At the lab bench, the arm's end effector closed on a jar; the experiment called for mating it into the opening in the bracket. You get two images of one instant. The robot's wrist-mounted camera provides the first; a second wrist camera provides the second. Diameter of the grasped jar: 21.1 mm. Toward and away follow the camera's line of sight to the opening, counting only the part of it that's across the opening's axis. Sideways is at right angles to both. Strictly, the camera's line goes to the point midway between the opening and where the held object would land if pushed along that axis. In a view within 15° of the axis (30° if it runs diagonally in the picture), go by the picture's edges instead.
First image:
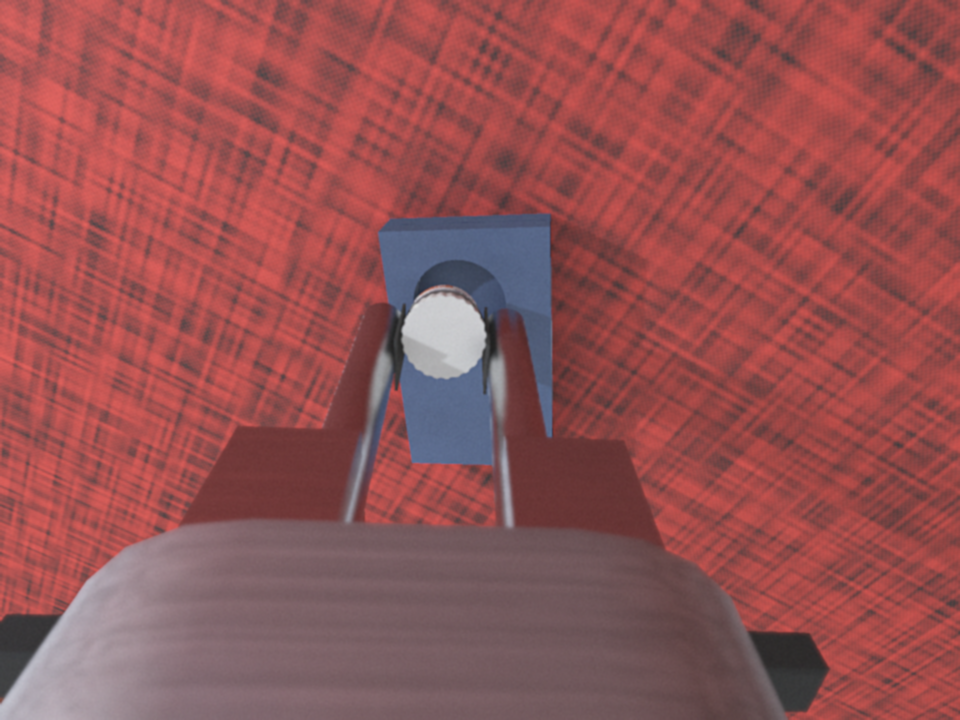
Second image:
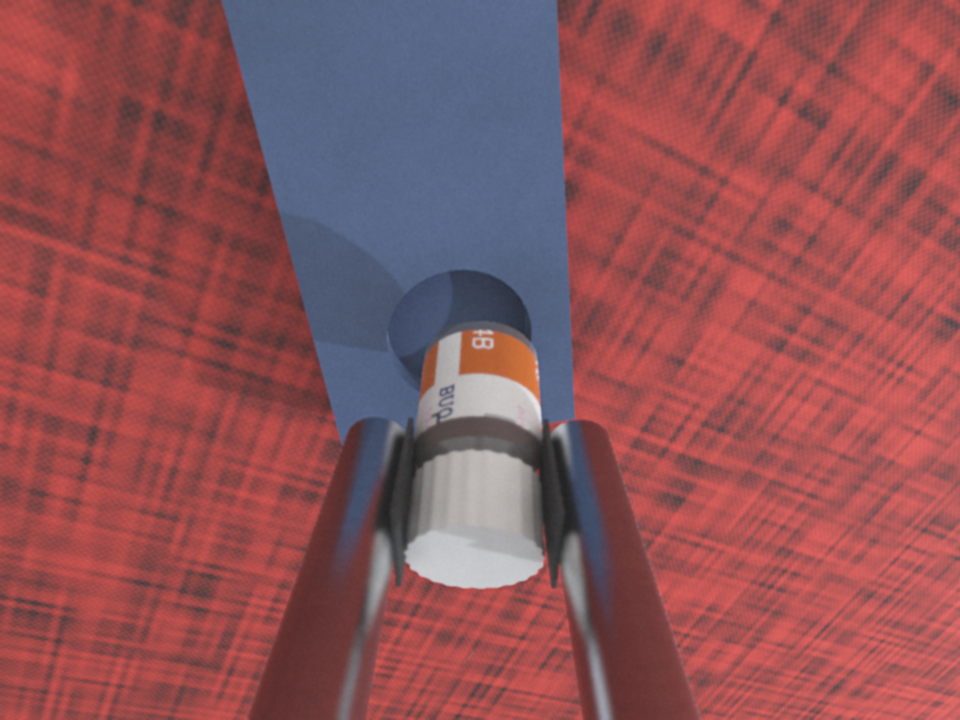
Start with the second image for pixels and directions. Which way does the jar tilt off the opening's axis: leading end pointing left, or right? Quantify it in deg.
right, 13°
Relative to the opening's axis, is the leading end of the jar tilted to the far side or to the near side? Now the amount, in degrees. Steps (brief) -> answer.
Leading end at [481, 354]
30 mm back along its center line: [476, 492]
If it were straight, that would be at [508, 446]
The difference has a component of 44.7 px to the far side
At about 5.25 px/mm, that's 44.7 / 5.25 = 8.5 mm
Its rear end leans asin(8.5 / 30) = 16° that way, so its leading end points to the near side
Final answer: near side, 16°
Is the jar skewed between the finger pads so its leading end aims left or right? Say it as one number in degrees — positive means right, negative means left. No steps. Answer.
1
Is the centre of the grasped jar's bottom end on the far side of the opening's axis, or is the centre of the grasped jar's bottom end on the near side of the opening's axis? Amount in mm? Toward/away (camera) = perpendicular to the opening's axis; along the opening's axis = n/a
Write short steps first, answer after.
The second image: leading end at [481, 354], opening at [460, 339]
The first image: leading end at [444, 319], opening at [459, 304]
Let g be the gap along the axis, d the offset away from the second image's camera, and s the offset to the right in the second image
s ≈ 3.2 mm
In the second image it looks 3.7 mm out along the axis: 0.44 g + 0.9 d - 0.03 s = 3.7
In the first image it looks 5.8 mm out along the axis: 0.42 g - 0.78 d + 0.46 s = 5.8
Solving: g = 9.5 mm, d = -0.4 mm
Final answer: near side, 0.4 mm
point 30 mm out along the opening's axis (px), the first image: [443, 347]
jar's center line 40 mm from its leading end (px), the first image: [444, 337]
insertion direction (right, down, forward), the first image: [0.12, -0.47, 0.87]
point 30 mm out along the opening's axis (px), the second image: [479, 418]
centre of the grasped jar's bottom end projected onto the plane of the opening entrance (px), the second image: [474, 333]
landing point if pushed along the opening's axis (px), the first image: [450, 307]
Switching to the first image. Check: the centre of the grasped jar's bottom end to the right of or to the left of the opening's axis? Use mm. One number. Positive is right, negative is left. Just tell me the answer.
-2.5
